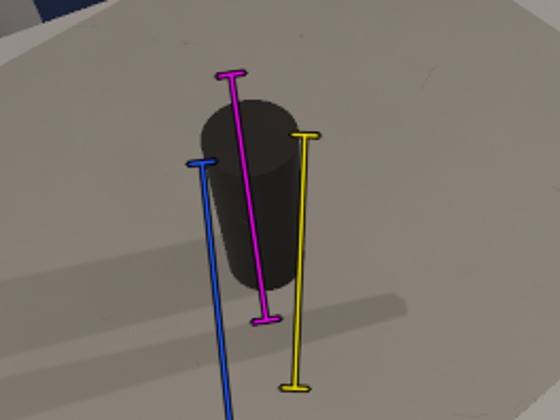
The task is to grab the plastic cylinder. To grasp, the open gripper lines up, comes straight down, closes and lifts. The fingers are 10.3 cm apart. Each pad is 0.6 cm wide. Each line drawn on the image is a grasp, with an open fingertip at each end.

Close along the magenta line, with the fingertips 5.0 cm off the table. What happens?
It's held firmly, and lifts cleanly.
